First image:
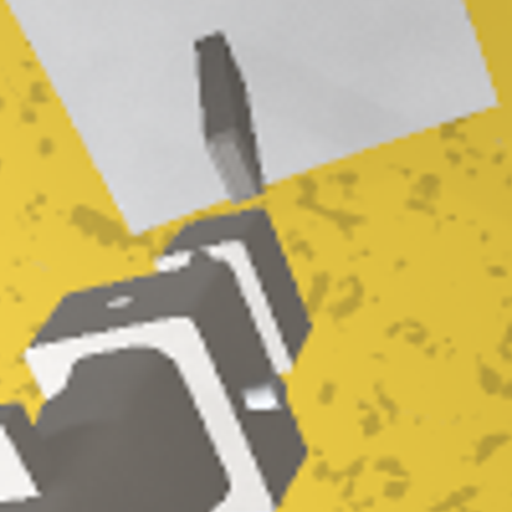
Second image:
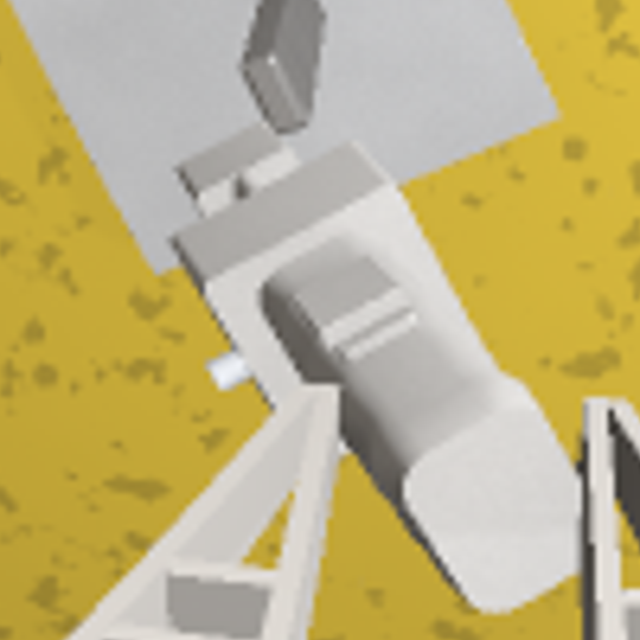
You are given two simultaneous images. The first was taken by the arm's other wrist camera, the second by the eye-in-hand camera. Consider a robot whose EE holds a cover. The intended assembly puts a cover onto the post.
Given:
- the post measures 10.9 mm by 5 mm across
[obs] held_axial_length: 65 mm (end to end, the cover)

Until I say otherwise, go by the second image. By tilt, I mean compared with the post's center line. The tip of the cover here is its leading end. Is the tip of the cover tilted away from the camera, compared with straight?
Yes
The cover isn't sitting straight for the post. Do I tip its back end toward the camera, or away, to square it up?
Away
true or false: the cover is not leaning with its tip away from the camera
false
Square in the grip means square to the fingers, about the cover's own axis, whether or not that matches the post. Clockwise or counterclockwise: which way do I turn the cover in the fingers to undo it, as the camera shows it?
clockwise
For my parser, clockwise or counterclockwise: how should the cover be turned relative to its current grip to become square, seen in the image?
clockwise
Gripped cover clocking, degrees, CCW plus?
+28°
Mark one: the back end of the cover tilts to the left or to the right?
right
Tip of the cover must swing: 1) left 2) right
2
